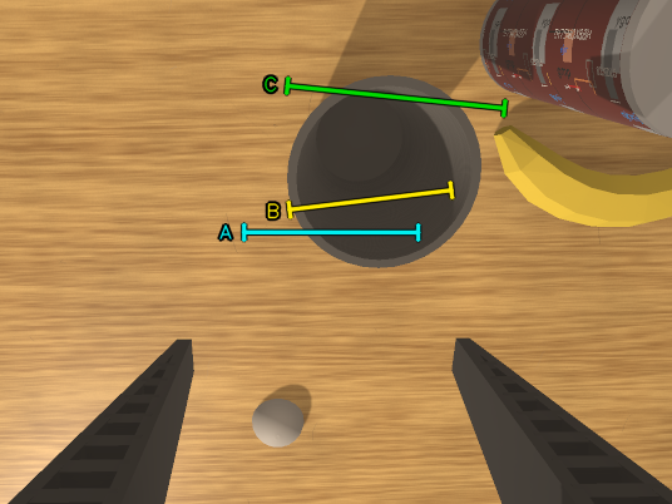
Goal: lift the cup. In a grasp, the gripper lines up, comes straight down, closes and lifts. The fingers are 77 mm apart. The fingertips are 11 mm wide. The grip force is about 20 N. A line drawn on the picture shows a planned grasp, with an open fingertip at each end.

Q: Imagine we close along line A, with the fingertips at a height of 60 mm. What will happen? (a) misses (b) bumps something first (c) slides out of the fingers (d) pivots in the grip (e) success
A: b
